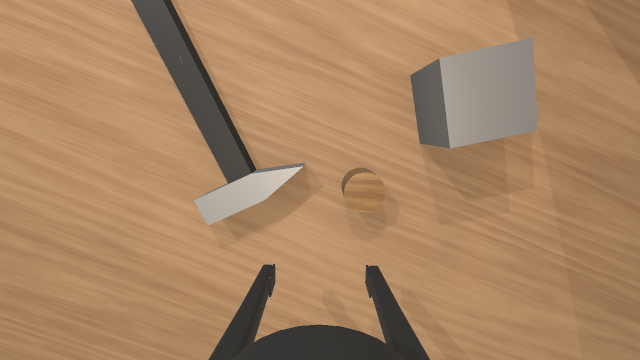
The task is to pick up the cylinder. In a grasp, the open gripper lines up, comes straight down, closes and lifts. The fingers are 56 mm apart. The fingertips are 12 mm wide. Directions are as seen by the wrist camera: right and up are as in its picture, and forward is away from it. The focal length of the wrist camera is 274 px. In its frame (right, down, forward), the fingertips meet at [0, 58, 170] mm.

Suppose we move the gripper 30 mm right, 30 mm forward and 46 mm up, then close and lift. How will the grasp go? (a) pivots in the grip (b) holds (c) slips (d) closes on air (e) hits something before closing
b

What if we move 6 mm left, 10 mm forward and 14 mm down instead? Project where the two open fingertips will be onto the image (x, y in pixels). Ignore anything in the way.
[269, 288] and [354, 289]

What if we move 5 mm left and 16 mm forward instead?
[272, 264] and [354, 265]

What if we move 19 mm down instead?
[275, 303] and [365, 304]

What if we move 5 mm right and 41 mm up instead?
[283, 206] and [373, 207]

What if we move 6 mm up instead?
[275, 262] and [365, 263]

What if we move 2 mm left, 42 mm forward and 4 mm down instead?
[282, 260] and [354, 260]
